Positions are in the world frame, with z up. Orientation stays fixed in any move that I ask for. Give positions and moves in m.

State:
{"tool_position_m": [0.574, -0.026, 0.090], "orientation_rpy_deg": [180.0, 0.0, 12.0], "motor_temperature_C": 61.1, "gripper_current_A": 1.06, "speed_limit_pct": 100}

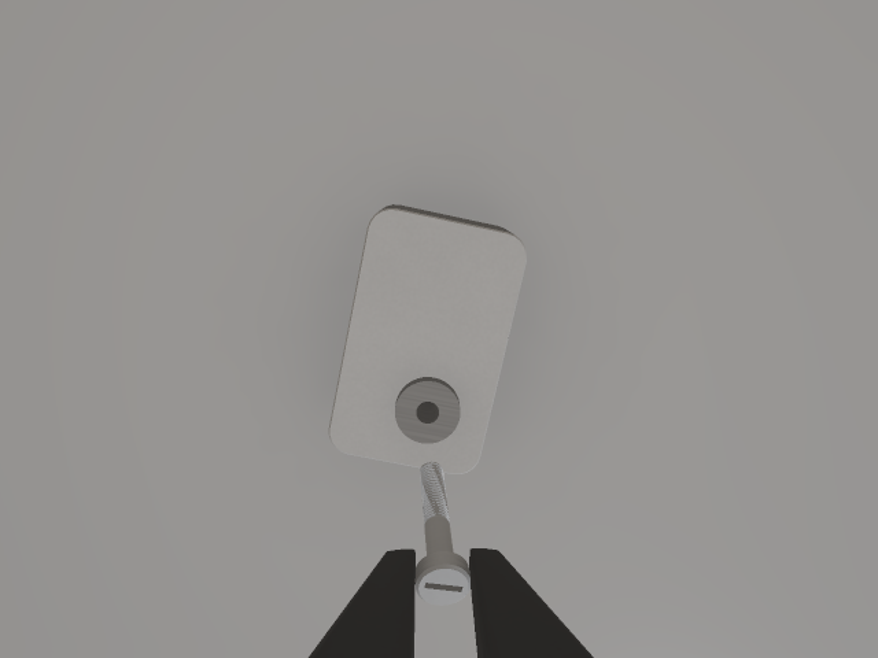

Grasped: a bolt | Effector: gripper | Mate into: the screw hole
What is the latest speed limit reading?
100%
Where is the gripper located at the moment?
[0.574, -0.026, 0.090]
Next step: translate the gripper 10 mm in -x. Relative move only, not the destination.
[-0.010, 0.000, 0.000]
